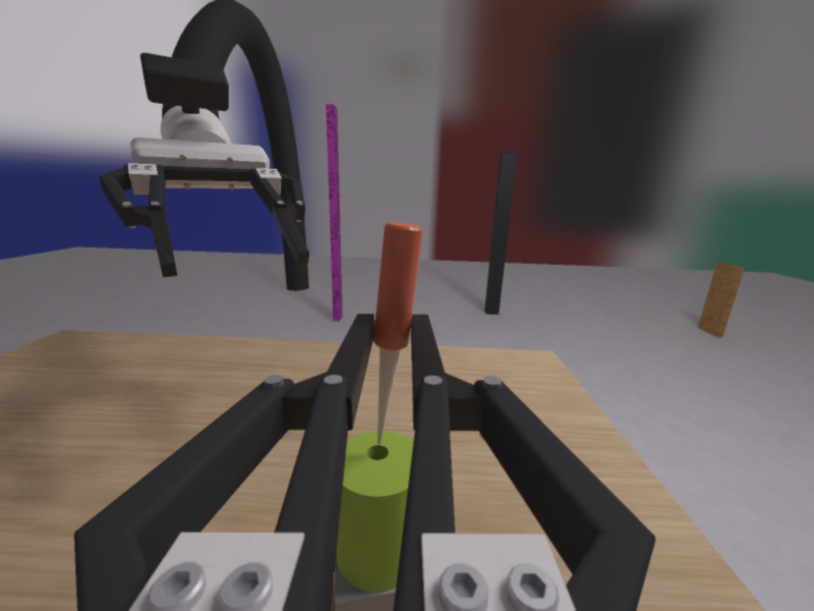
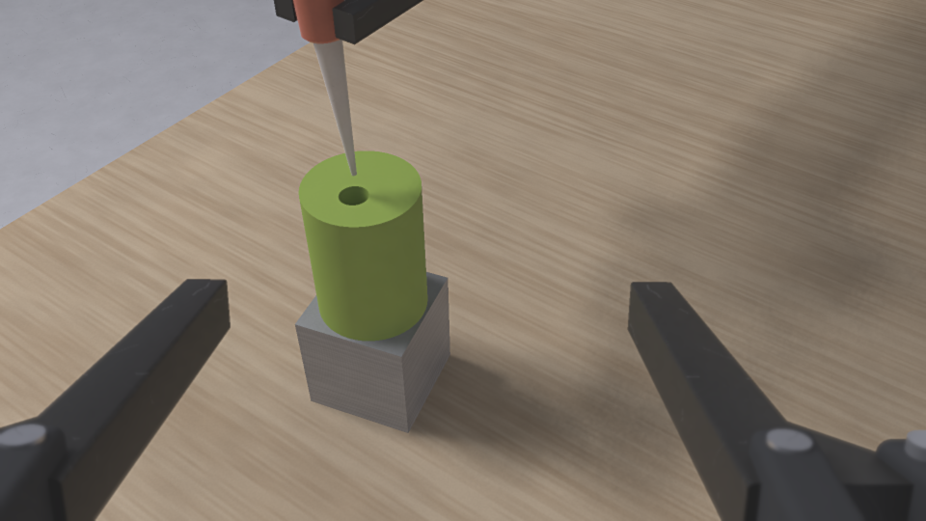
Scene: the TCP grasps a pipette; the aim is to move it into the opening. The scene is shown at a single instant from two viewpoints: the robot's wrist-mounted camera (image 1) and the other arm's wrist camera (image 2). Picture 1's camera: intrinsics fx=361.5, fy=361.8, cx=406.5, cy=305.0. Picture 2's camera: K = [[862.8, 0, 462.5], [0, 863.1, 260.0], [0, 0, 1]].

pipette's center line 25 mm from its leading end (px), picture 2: (341, 108)
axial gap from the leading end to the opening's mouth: 7 mm

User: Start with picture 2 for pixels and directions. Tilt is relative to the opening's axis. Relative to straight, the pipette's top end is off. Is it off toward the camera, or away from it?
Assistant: away
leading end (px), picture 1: (379, 443)
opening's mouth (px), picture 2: (353, 195)
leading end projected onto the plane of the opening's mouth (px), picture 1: (379, 455)

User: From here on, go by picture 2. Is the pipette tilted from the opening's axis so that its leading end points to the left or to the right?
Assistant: right

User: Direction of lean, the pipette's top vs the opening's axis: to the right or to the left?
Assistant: left
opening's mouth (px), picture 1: (377, 452)

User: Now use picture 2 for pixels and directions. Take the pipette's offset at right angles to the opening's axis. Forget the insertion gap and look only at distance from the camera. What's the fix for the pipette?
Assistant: Move it toward the camera.

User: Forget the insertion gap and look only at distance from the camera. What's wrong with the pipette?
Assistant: Too far from the camera.
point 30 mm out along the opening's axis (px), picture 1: (378, 397)
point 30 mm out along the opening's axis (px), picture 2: (344, 121)
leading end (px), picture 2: (354, 174)
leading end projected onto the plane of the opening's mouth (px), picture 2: (356, 191)

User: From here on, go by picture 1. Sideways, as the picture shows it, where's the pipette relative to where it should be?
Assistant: Too far right

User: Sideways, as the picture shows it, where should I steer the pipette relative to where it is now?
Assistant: Further left

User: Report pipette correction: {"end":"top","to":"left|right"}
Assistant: {"end":"top","to":"left"}

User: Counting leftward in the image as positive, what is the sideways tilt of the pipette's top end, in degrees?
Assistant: -5°
